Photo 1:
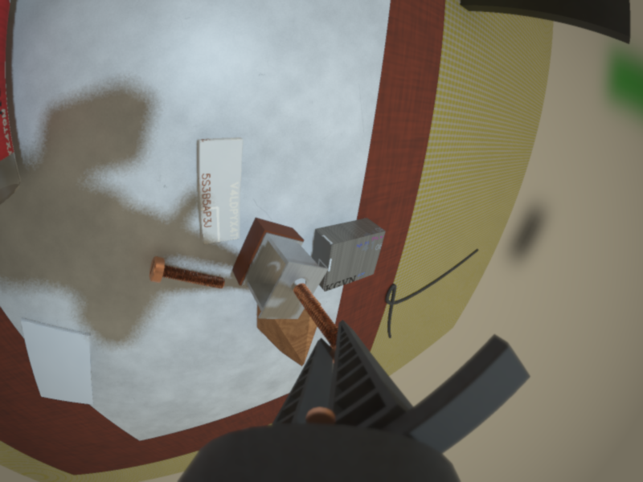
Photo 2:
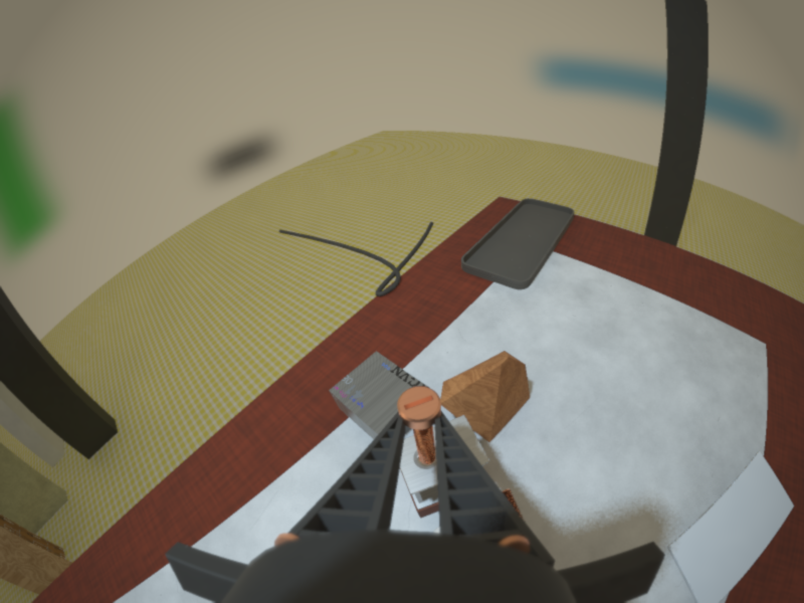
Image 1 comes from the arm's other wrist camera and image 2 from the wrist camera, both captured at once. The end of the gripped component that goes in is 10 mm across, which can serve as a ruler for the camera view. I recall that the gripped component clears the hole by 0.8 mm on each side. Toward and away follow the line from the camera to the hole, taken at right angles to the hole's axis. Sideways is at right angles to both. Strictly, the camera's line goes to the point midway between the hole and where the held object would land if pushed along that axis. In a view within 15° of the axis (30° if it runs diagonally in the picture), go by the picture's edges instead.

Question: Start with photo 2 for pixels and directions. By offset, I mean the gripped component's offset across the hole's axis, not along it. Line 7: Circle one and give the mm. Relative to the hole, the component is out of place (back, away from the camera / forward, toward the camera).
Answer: Forward, toward the camera, 1.3 mm
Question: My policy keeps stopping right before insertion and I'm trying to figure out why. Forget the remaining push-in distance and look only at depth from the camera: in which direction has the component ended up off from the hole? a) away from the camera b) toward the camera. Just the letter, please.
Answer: b
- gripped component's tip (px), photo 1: (299,288)
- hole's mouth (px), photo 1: (299,285)
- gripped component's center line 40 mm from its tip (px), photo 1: (330,331)
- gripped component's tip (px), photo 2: (427,457)
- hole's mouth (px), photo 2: (426,457)
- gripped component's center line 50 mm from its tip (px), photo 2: (420,415)
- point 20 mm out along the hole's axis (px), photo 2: (423,443)
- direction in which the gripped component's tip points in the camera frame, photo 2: [0.12, 0.76, 0.63]
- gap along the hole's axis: 2.4 mm
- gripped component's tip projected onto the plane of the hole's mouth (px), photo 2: (427,458)
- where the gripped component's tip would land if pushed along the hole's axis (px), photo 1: (297,285)
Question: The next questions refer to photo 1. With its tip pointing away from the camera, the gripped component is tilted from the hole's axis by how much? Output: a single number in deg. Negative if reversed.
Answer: -1
